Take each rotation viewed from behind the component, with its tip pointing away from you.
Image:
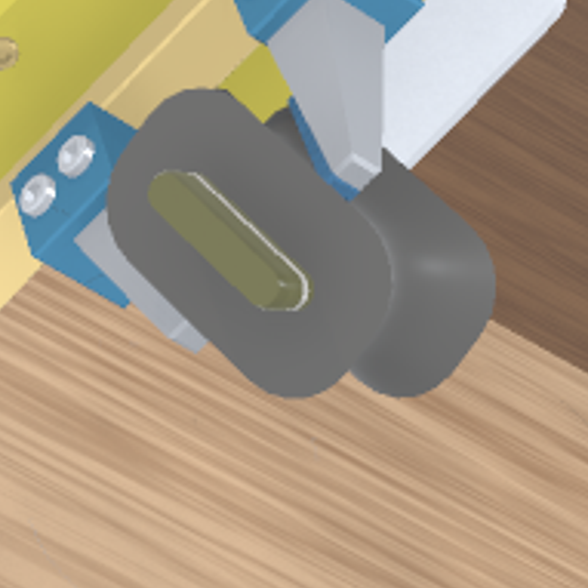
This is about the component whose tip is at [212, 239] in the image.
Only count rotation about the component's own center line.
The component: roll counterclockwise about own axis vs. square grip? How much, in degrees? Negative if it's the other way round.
-9
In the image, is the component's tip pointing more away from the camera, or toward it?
toward
